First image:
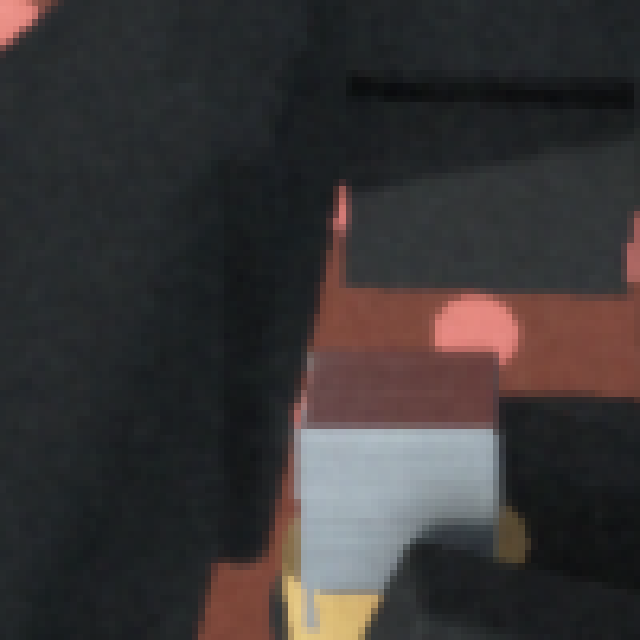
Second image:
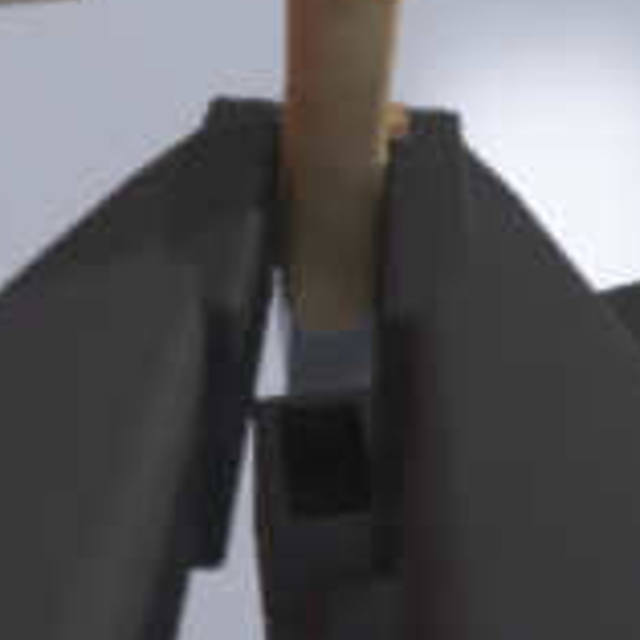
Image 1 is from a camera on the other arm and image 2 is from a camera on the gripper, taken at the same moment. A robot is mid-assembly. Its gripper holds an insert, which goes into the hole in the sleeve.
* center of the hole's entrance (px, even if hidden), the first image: (490, 233)
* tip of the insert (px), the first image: (400, 386)
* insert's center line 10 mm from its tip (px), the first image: (404, 521)
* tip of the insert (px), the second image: (320, 341)
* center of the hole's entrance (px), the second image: (326, 458)
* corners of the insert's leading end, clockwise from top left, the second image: (275, 298), (351, 290), (368, 387), (288, 395)
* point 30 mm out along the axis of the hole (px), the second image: (338, 250)
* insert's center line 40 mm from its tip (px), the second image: (338, 41)
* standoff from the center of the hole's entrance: 11.2 mm
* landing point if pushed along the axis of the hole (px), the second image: (317, 413)
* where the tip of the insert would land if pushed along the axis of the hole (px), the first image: (403, 228)
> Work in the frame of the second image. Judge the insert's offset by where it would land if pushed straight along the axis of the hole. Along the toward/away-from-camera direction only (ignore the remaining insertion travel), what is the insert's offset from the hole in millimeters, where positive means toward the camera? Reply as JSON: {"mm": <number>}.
{"mm": -5.3}
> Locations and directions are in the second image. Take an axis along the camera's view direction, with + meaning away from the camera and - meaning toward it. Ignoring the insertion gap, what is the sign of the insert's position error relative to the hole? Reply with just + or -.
+
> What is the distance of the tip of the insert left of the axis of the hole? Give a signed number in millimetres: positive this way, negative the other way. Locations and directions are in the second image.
1.2
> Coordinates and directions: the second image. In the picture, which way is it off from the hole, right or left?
left
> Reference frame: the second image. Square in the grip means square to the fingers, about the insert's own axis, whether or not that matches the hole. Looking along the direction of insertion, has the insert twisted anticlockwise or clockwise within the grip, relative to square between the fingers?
anticlockwise
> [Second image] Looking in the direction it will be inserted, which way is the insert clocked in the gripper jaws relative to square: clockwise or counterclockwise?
Counterclockwise
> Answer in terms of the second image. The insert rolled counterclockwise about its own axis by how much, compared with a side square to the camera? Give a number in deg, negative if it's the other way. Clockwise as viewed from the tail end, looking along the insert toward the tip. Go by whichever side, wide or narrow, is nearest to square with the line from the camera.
10.2
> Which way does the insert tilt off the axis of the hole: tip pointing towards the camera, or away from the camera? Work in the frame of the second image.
away
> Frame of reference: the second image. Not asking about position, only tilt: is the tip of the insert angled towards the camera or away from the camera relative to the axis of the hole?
away
